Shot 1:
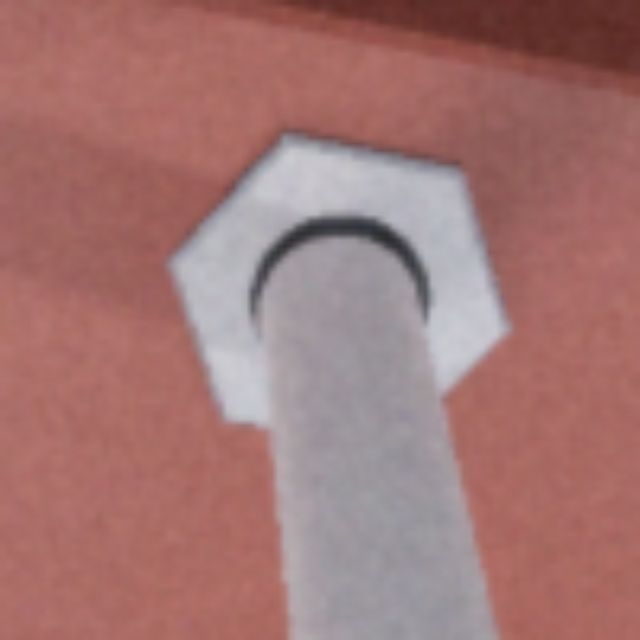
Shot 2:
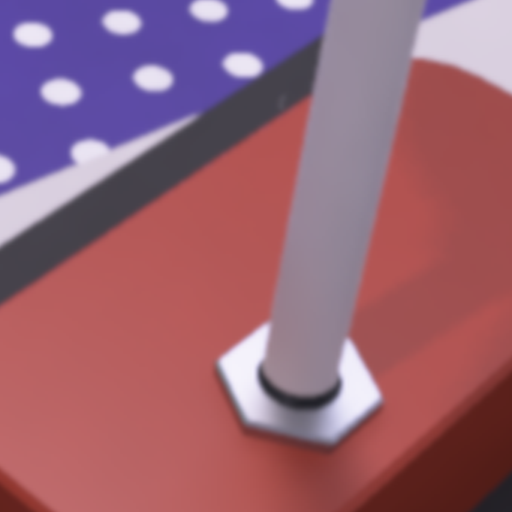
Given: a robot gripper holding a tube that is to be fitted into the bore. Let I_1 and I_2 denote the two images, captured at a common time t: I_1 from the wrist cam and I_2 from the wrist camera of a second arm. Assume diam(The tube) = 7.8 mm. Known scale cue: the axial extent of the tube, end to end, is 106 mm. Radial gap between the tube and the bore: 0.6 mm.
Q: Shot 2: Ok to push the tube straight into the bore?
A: Yes. It's lined up and straight, so slide it straight in.
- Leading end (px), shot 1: (338, 312)
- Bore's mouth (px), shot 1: (340, 300)
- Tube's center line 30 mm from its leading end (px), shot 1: (376, 534)
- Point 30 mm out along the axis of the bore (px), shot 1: (377, 518)
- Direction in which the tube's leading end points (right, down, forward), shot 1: [0.02, -0.37, 0.93]
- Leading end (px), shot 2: (300, 367)
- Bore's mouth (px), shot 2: (299, 378)
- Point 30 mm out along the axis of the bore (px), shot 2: (347, 153)
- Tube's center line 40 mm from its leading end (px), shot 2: (367, 52)
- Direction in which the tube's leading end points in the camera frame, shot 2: [-0.03, 0.76, 0.65]
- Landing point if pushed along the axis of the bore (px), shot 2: (298, 376)
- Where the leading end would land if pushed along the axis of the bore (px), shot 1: (337, 303)
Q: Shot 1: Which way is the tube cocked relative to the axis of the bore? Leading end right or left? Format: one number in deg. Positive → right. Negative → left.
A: 0
